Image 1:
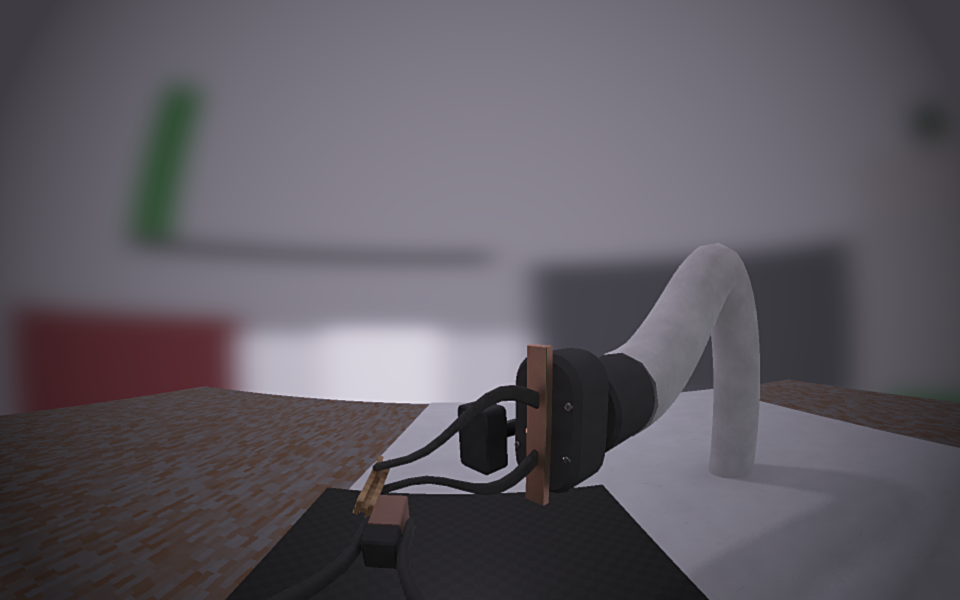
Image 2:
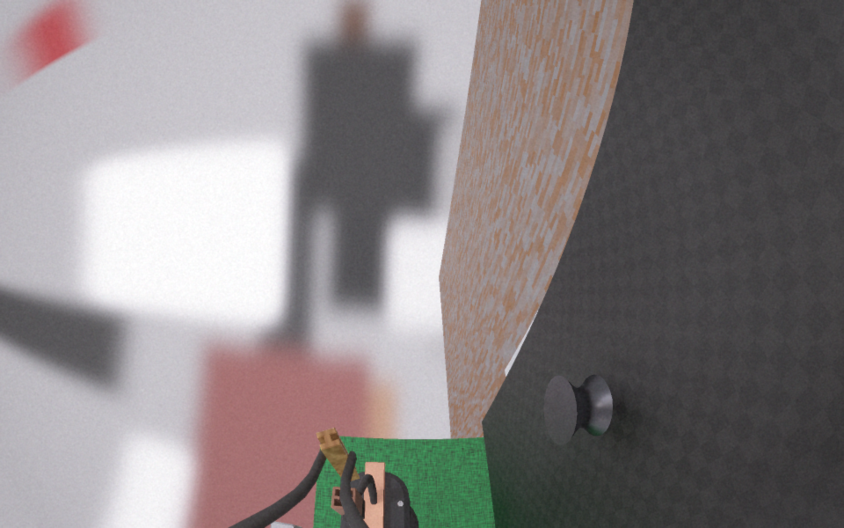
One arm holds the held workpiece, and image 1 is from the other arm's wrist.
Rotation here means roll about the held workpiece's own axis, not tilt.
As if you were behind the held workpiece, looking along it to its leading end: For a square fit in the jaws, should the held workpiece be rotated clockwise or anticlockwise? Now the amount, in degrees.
clockwise, 22.9 degrees

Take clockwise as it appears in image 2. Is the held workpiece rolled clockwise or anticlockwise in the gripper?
anticlockwise

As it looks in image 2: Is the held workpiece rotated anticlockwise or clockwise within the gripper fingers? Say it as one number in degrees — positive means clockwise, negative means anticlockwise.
-22.9
